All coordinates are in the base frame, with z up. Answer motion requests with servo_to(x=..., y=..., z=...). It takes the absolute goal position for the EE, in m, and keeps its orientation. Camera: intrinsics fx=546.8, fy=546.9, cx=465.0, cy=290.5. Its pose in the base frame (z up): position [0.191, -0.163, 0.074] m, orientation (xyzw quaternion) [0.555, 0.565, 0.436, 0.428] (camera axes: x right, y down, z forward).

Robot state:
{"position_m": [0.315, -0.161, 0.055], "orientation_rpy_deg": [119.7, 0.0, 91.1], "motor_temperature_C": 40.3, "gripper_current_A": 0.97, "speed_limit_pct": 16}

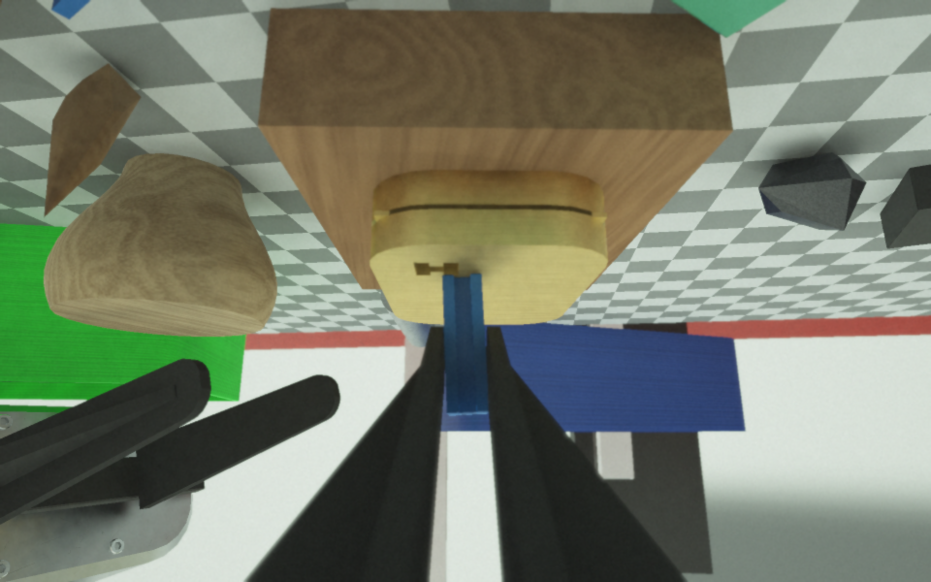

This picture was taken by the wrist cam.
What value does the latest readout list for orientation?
[119.7, 0.0, 91.1]

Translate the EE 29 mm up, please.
servo_to(x=0.315, y=-0.161, z=0.084)

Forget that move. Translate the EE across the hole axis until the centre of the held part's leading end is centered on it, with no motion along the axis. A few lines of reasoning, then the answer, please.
Now at [0.315, -0.161, 0.055]
Move by [-0.006, -0.006, 0.000]
x: 0.315 - 0.006 = 0.309
y: -0.161 - 0.006 = -0.167
z: 0.055 + 0.000 = 0.055
Answer: servo_to(x=0.309, y=-0.167, z=0.055)
